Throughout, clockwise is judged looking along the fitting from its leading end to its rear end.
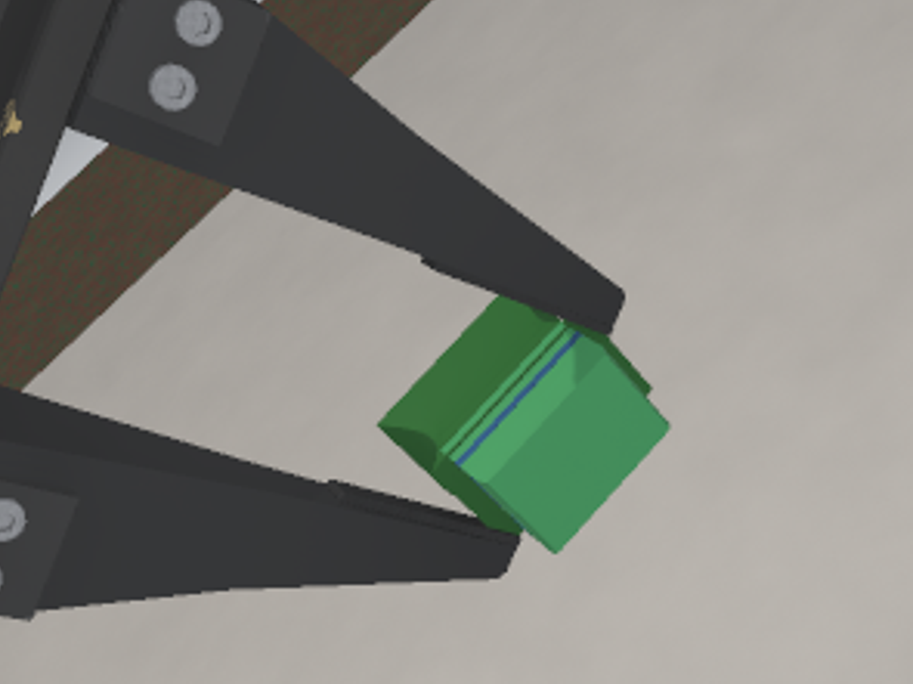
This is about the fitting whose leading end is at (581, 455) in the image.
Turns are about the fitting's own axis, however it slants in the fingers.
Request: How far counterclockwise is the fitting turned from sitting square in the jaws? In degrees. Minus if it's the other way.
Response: -23
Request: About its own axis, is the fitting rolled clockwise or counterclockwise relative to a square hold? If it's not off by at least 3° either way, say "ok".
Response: Clockwise
